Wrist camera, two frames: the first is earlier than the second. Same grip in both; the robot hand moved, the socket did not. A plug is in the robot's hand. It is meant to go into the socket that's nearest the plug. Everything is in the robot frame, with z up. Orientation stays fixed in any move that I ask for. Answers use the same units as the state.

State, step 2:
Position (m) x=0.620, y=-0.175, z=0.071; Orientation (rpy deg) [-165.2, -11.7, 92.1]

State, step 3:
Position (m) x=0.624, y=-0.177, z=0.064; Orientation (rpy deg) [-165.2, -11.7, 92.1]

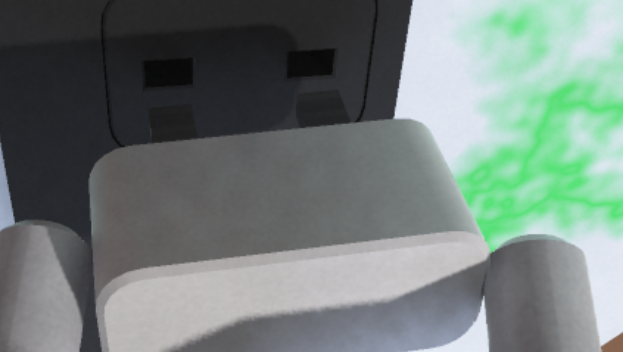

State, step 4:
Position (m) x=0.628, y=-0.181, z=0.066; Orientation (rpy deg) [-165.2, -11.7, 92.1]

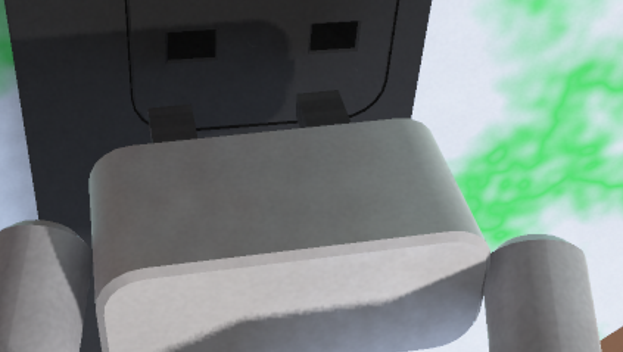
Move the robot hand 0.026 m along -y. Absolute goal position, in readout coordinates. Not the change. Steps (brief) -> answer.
Now at x=0.628, y=-0.181, z=0.066
Move by x=0.000, y=-0.026, z=0.000
x: 0.628 + 0.000 = 0.628
y: -0.181 - 0.026 = -0.207
z: 0.066 + 0.000 = 0.066
Final answer: x=0.628, y=-0.207, z=0.066
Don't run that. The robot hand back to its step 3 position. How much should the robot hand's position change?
x=-0.004, y=0.004, z=-0.002
